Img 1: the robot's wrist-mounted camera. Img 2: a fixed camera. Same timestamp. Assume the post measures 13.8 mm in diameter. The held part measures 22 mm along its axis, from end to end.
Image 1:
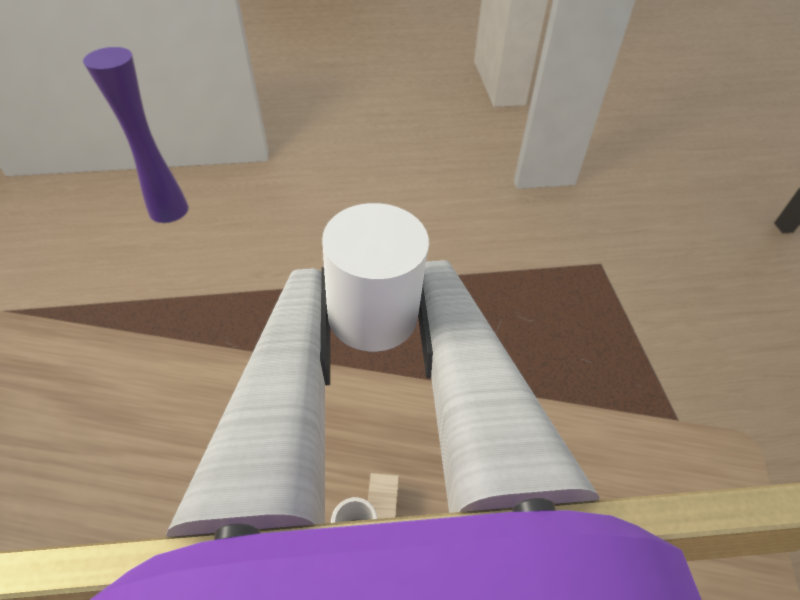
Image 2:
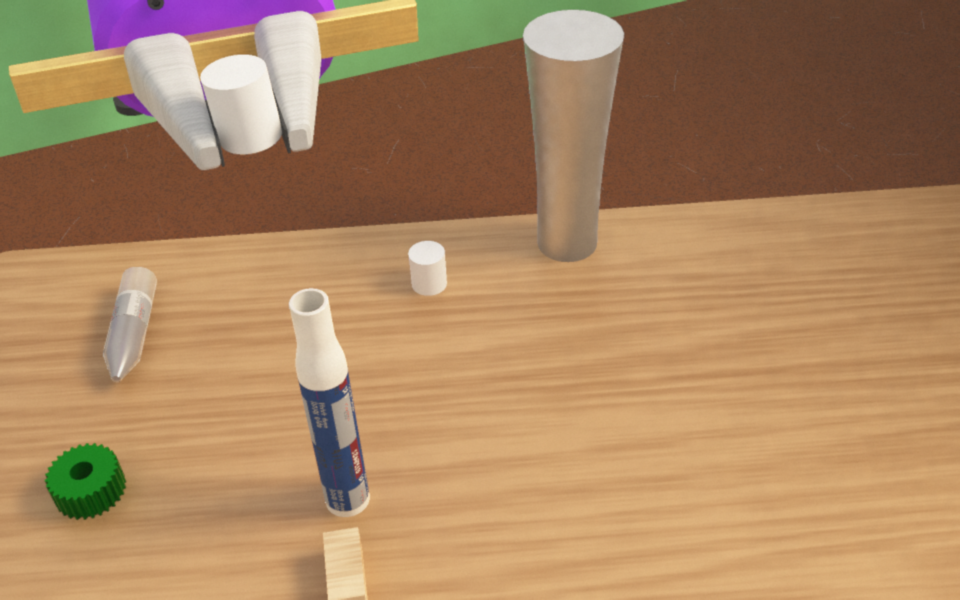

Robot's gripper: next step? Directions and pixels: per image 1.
Swing the held part's top 2° to the left, pivoting on its lower end. Move the held part 8.6 mm to the left and 13.3 mm nearer to the camera. Then push it straight on.

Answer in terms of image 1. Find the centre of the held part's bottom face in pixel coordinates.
(372, 314)

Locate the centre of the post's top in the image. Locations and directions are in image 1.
(354, 520)

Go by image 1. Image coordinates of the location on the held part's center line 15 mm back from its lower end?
(374, 264)

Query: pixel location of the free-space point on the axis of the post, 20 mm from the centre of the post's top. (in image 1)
(350, 495)

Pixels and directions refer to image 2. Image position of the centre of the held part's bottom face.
(251, 136)

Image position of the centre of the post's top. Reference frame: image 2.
(308, 301)

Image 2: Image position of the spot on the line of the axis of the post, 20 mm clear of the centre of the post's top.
(299, 258)

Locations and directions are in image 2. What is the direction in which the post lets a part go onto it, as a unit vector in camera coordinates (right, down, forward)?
[0.03, 0.73, 0.69]

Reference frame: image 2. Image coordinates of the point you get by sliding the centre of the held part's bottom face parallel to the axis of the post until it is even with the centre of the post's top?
(293, 332)

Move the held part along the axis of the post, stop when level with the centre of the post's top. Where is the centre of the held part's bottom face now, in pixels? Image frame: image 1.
(378, 473)
